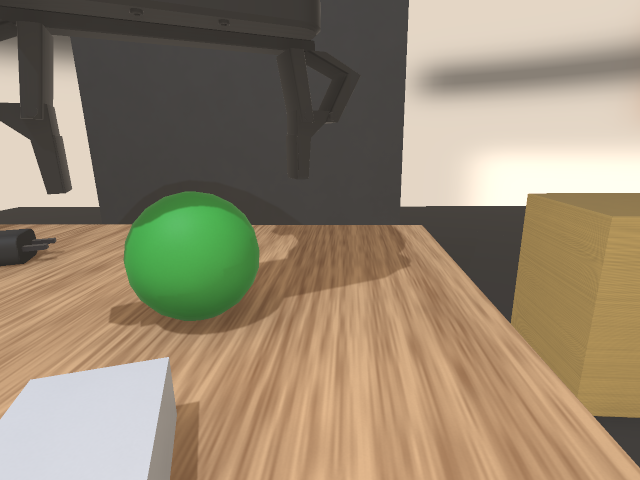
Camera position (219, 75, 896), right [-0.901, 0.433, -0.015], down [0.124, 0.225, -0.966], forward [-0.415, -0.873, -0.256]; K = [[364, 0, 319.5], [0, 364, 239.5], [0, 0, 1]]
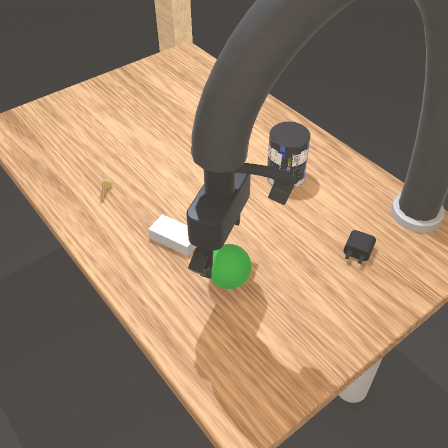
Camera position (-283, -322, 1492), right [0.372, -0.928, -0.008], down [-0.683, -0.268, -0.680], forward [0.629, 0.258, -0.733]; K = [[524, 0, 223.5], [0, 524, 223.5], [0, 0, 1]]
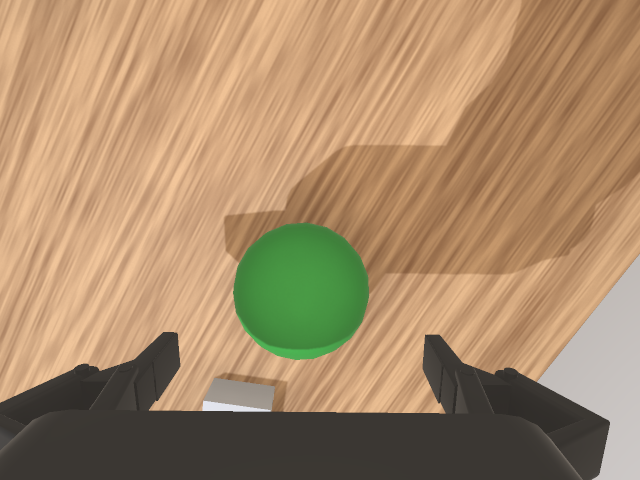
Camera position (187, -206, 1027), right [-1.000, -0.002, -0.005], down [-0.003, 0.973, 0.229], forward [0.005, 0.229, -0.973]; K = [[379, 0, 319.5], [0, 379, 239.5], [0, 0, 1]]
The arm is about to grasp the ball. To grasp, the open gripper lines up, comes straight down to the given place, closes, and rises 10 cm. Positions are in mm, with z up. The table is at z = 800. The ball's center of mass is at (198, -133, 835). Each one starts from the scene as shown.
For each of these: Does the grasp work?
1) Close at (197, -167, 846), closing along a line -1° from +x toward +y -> No
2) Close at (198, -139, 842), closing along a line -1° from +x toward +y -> Yes
